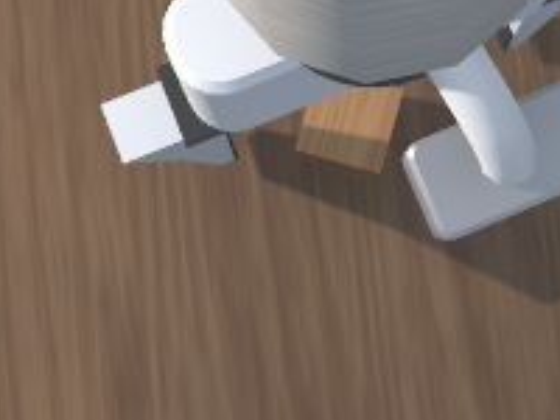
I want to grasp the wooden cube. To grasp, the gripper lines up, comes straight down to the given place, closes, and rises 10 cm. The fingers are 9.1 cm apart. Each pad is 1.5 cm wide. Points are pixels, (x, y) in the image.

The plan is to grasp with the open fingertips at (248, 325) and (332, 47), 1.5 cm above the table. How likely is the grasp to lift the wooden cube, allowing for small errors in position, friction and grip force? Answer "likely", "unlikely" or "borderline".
borderline
